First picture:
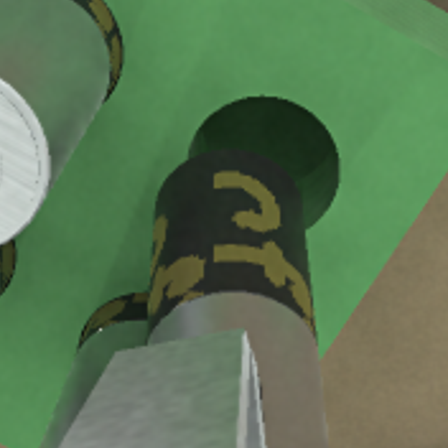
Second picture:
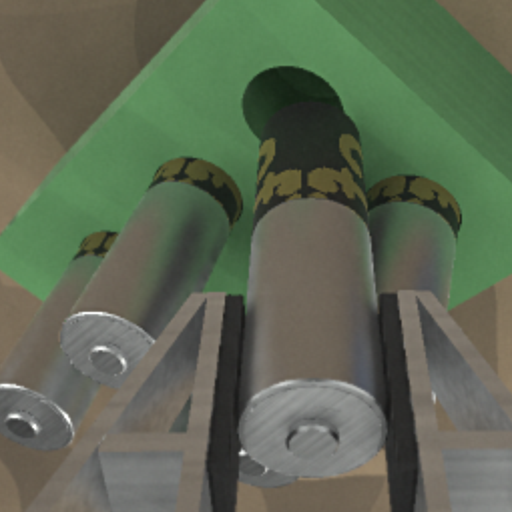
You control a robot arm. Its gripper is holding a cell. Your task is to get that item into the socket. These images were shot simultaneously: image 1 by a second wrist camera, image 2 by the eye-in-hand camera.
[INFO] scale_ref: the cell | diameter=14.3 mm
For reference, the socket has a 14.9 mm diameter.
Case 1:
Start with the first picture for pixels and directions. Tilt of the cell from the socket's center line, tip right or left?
left
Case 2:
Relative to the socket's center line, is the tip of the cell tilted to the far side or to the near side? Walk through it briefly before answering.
If it were straight, the cell would be seen about 21° from end-on
It's seen about 33° from end-on
Its back end leans 33 - 21 = 12° to the far side, so its tip points to the near side
Final answer: near side
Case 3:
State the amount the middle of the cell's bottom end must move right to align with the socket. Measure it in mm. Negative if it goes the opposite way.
2.6
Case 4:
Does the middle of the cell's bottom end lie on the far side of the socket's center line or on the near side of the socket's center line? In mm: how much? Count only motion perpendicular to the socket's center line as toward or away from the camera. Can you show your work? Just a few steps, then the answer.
The first picture: tip at (228, 210), socket at (262, 170)
The second picture: tip at (310, 143), socket at (292, 112)
Let g be the gap along the axis, d the offset away from the first picture's camera, and s the offset to the right in the first picture
s ≈ -2.6 mm
In the first picture it looks 4.3 mm out along the axis: 0.32 g + 0.95 d + 0.03 s = 4.3
In the second picture it looks 3.0 mm out along the axis: 0.58 g - 0.01 d - 0.82 s = 3.0
Solving: g = 1.6 mm, d = 4.1 mm
Final answer: far side, 4.1 mm
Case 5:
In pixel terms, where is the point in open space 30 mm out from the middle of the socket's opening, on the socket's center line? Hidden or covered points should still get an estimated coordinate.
(245, 300)
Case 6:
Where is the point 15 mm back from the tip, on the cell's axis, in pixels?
(230, 305)
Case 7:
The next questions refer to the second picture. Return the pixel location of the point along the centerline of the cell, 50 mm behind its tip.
(312, 433)
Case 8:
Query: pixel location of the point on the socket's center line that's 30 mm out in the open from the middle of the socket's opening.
(229, 250)
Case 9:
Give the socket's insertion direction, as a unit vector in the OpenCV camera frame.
[0.22, -0.57, 0.79]
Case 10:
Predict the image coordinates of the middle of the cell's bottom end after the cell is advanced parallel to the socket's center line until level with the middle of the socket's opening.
(312, 137)
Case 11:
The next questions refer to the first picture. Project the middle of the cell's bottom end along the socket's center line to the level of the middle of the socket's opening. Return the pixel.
(229, 205)
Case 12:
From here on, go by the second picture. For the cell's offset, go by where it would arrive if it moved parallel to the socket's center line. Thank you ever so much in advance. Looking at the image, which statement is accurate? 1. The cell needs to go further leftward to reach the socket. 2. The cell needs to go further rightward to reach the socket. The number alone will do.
1
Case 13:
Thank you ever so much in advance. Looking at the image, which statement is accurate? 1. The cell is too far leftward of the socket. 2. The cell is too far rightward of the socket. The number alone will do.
2
